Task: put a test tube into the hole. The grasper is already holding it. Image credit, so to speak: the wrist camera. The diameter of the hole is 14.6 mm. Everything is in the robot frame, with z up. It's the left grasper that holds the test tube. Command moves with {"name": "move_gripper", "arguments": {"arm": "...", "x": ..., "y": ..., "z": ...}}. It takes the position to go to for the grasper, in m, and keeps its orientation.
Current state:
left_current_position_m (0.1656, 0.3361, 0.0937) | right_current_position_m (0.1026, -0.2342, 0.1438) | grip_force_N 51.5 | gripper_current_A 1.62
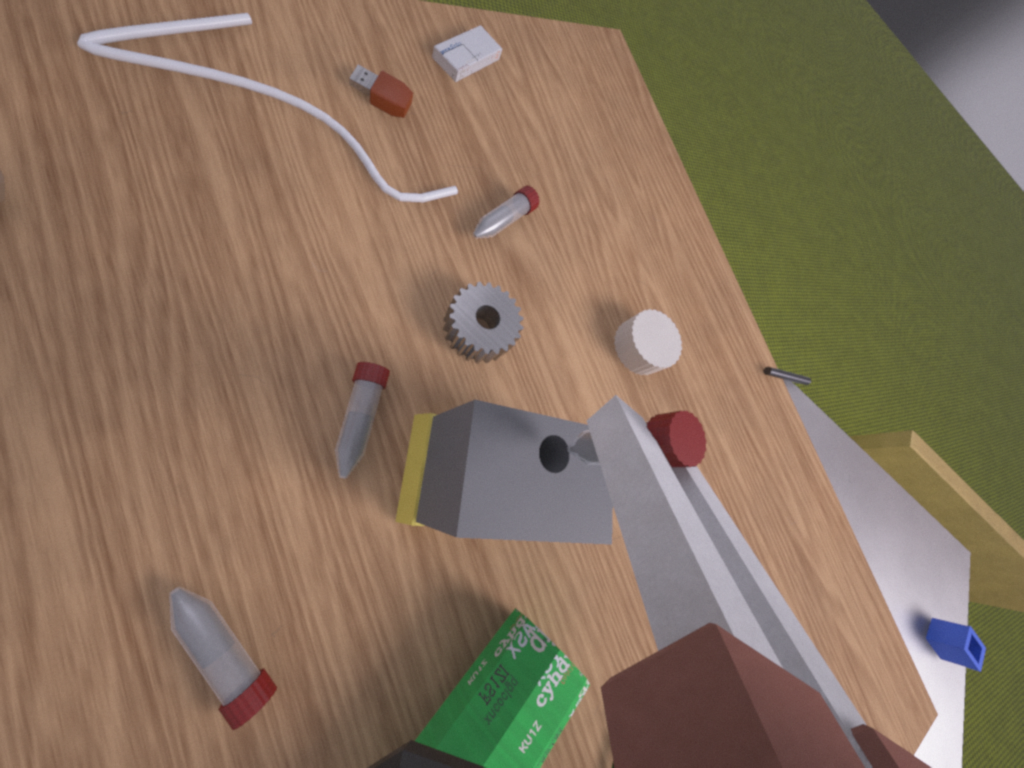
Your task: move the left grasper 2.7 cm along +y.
{"name": "move_gripper", "arguments": {"arm": "left", "x": 0.1656, "y": 0.3631, "z": 0.0937}}
